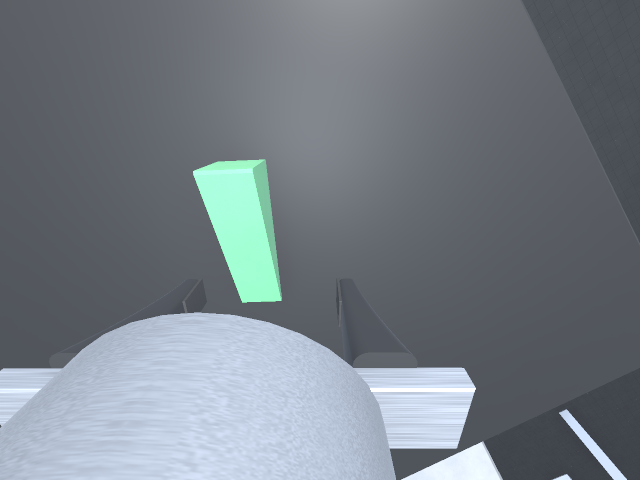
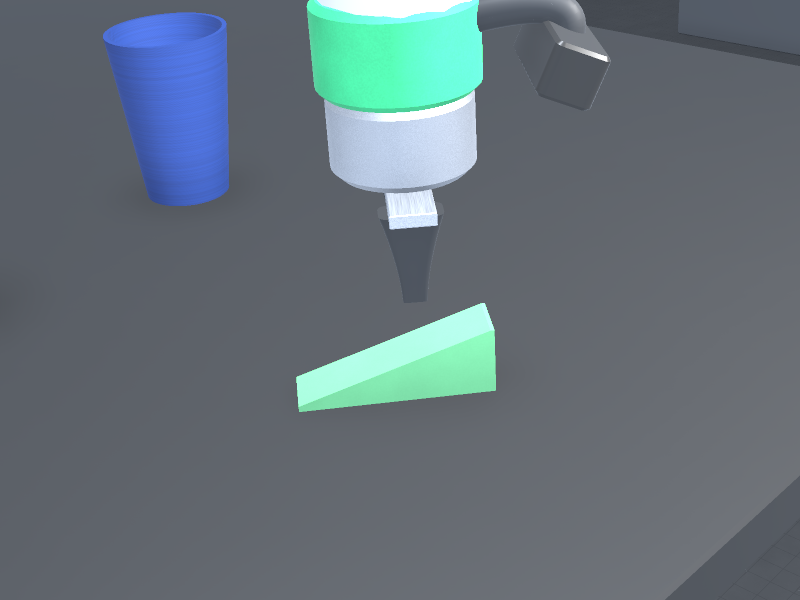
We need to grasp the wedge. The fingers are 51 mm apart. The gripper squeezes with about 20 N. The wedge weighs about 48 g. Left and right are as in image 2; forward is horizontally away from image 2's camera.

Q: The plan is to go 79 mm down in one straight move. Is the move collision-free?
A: No.
